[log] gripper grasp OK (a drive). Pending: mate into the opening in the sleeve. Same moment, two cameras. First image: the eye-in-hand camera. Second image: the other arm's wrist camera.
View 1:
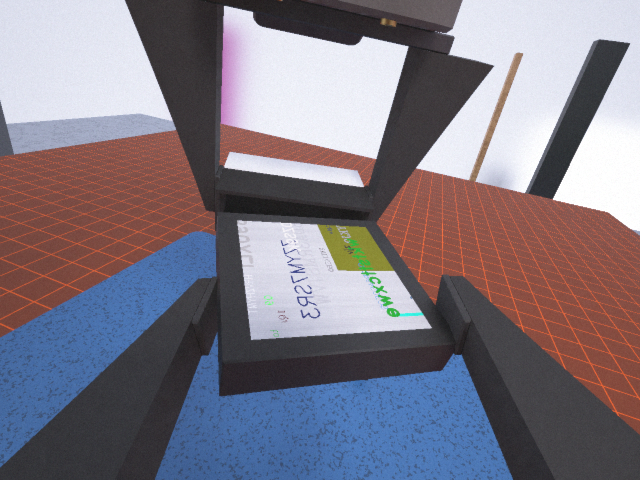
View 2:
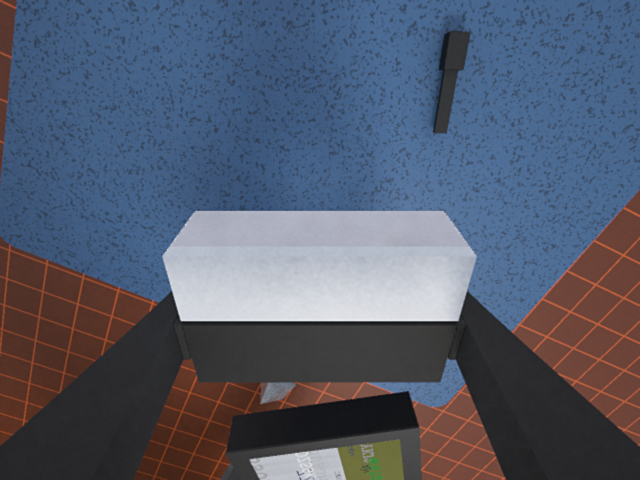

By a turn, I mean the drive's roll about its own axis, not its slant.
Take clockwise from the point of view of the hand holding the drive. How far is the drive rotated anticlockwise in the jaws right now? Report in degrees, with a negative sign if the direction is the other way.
-14.6
